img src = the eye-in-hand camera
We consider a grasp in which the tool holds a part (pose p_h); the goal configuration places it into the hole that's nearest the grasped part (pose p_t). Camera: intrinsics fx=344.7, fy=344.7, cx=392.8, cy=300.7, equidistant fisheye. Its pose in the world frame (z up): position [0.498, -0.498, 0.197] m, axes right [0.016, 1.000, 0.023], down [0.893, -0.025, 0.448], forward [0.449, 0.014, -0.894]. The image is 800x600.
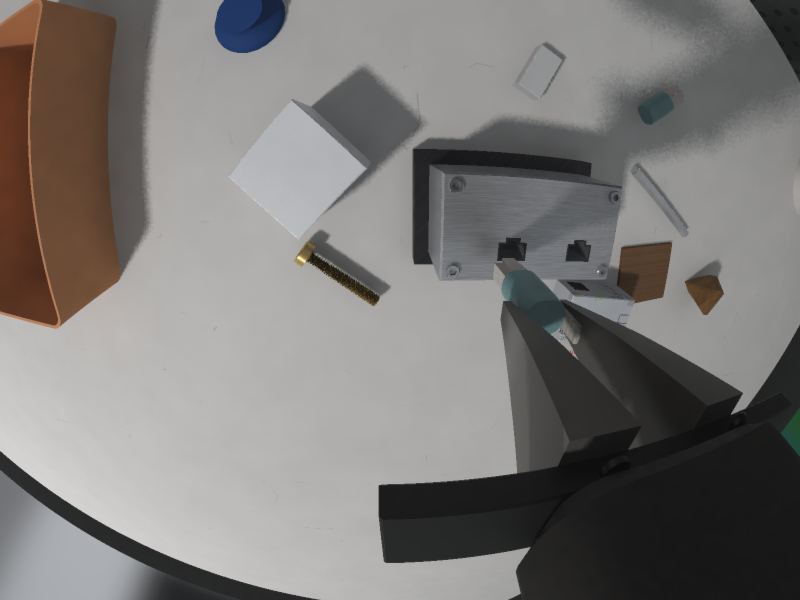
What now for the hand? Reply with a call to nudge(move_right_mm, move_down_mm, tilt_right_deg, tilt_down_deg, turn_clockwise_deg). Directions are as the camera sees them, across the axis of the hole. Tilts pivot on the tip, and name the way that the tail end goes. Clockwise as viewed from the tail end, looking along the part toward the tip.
nudge(6.9, -3.6, 0, 0, 0)
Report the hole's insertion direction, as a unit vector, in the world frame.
[0.00, 0.00, -1.00]
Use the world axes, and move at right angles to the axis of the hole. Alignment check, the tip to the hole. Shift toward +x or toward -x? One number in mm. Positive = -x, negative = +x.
3
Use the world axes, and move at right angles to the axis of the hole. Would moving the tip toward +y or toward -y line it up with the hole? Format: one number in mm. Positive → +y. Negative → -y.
7
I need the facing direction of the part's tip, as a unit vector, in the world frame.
[0.00, 0.00, -1.00]
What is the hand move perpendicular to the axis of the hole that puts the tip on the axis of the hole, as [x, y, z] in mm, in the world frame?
[-3.5, 7.0, 0.0]
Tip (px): [506, 270]
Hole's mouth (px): [512, 251]
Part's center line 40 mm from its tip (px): [545, 317]
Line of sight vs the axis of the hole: 27.5 degrees
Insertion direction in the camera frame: [-0.02, -0.45, 0.89]
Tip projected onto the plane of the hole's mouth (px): [496, 258]
